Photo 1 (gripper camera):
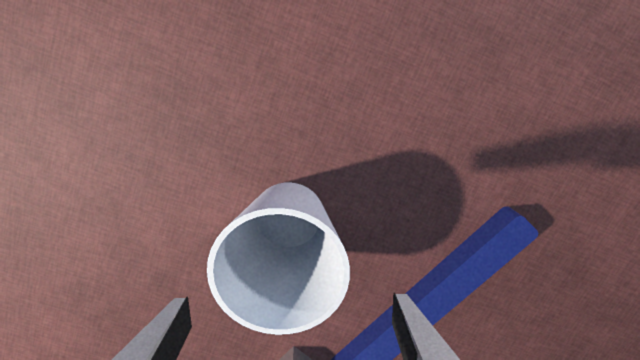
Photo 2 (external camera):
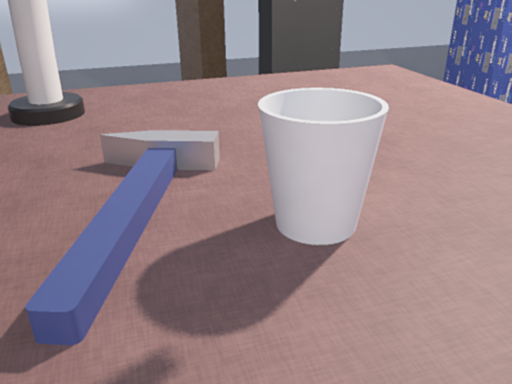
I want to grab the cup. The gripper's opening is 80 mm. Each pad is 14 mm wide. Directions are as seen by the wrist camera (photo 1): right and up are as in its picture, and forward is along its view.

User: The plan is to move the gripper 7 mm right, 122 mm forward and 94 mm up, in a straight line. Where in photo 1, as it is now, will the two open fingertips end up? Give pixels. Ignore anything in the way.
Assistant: [260, 122] and [369, 121]

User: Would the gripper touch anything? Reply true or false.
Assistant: false

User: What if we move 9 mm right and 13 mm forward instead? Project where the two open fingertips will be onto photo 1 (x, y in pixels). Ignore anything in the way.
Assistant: [220, 301] and [406, 297]

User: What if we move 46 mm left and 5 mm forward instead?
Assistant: [81, 307] and [278, 303]

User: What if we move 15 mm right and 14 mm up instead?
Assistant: [228, 276] and [430, 273]

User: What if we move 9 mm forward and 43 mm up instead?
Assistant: [198, 200] and [388, 197]
